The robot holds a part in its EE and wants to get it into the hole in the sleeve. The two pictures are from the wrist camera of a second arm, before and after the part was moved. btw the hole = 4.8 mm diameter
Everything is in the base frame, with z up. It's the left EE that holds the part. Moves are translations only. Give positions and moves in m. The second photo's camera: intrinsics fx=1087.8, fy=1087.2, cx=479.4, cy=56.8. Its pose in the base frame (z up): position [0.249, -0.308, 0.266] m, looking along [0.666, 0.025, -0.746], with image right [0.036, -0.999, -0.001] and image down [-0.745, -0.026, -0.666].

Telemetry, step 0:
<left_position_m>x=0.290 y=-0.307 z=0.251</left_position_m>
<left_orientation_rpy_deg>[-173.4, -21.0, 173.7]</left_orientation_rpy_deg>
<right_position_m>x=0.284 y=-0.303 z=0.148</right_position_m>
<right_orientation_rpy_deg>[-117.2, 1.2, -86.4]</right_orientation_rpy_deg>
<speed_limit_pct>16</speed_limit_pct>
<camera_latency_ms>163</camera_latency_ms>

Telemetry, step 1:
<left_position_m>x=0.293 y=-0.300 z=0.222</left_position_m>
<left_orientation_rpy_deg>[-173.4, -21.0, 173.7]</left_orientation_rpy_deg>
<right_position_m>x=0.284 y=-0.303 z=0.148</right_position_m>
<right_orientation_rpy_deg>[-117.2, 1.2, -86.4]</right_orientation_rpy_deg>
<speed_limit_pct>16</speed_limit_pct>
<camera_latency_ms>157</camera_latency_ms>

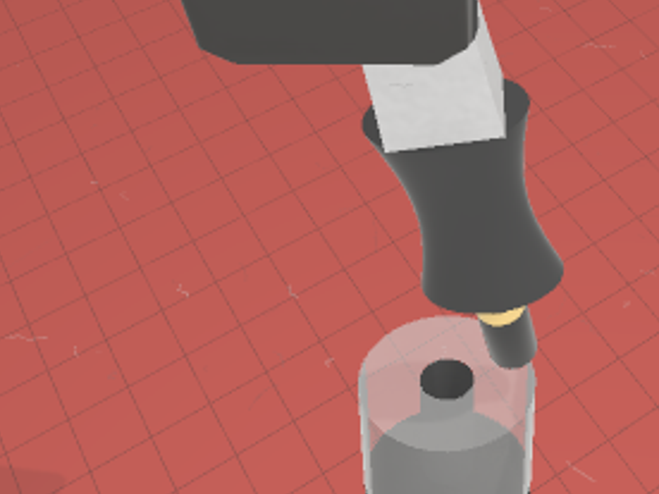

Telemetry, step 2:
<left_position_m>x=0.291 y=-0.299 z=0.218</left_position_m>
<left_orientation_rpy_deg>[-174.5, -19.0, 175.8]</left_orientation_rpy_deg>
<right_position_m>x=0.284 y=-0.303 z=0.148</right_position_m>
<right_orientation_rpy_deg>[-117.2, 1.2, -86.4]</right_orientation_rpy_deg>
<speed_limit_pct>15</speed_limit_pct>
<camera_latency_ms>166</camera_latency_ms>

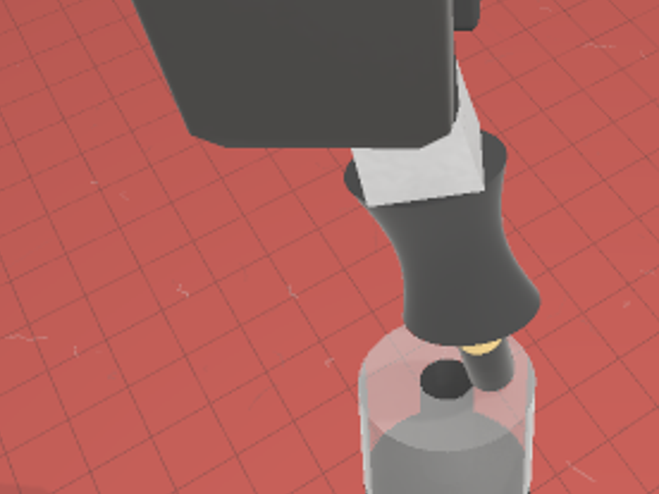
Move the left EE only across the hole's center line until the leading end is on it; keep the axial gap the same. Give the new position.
x=0.291 y=-0.295 z=0.218
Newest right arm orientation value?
[-117.2, 1.2, -86.4]
